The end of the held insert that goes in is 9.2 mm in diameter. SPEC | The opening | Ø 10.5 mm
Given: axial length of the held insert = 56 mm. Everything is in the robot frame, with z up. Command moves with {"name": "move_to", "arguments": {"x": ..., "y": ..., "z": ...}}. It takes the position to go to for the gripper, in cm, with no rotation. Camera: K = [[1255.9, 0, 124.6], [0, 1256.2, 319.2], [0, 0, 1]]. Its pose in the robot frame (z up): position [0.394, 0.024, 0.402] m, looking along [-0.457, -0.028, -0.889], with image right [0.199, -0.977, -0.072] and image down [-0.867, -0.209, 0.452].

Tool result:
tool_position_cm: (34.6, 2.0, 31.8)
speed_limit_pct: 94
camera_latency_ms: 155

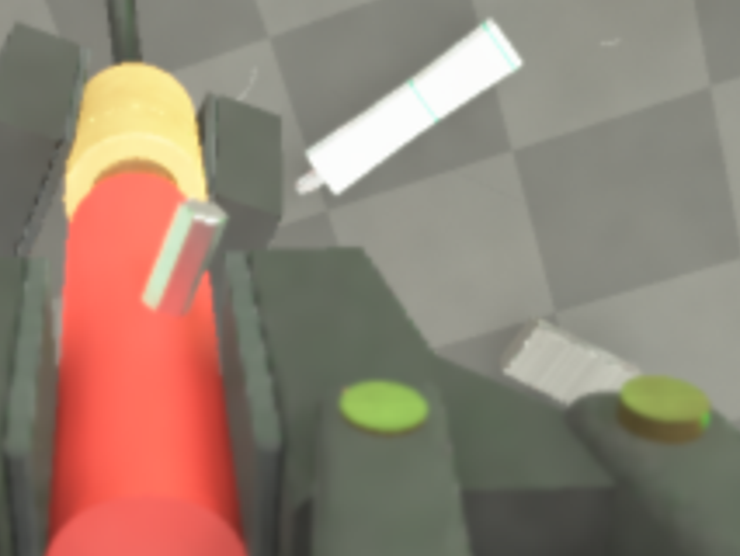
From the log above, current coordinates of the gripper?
(34.6, 2.0, 31.8)
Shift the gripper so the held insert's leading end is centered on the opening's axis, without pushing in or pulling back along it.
{"name": "move_to", "arguments": {"x": 34.1, "y": 1.9, "z": 31.8}}
